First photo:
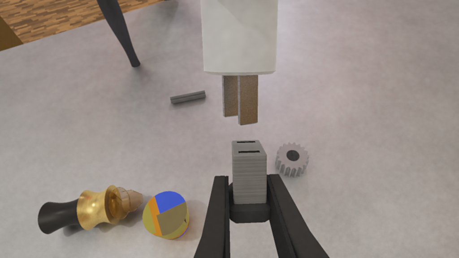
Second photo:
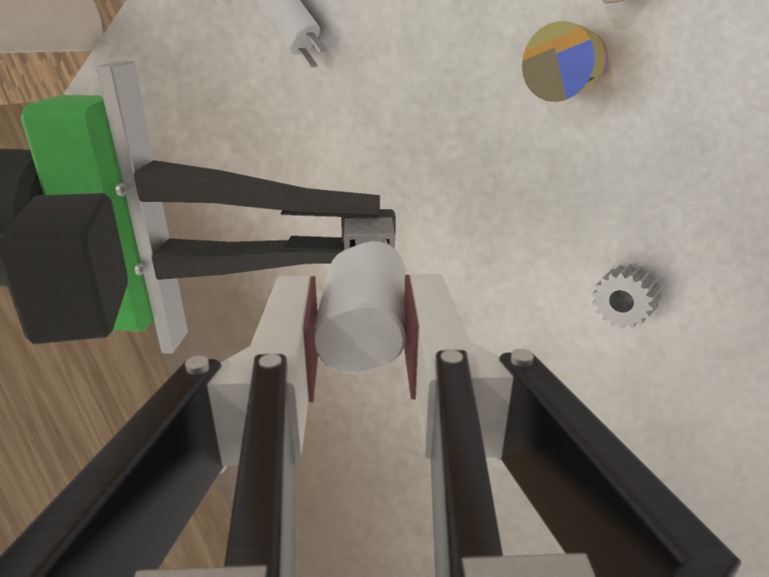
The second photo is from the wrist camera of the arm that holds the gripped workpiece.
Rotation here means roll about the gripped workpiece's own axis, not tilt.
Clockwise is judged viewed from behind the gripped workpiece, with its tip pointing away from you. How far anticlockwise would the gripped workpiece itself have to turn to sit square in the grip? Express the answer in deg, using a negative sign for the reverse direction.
-23

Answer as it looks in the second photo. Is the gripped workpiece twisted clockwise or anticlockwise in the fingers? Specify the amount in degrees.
anticlockwise, 23 deg

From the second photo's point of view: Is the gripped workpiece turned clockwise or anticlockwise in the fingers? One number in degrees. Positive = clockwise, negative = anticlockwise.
-23
